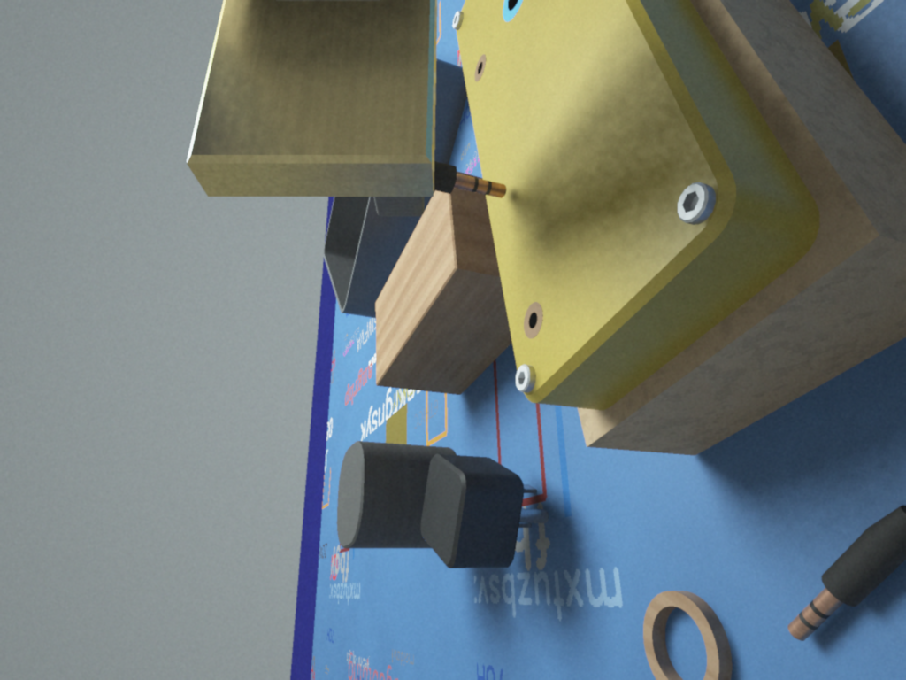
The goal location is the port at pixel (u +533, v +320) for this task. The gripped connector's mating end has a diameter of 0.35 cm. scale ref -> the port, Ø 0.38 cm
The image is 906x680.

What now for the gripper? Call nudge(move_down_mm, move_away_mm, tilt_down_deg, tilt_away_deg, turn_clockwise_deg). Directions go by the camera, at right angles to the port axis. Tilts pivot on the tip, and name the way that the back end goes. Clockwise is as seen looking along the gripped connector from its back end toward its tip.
nudge(27.7, -27.0, -1, -4, 0)
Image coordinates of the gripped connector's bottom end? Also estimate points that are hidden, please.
[504, 191]
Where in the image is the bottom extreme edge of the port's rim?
[531, 328]
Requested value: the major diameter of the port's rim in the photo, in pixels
17
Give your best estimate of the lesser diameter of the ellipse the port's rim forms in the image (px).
8
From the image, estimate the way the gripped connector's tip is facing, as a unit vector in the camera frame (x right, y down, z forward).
[0.94, 0.13, 0.31]
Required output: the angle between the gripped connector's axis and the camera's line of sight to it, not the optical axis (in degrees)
70
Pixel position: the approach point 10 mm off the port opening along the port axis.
[492, 313]
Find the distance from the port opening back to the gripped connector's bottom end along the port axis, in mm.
2
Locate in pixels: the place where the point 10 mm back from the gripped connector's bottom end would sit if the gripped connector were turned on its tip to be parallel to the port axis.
[468, 182]
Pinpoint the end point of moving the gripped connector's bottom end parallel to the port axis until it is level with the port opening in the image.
[510, 193]
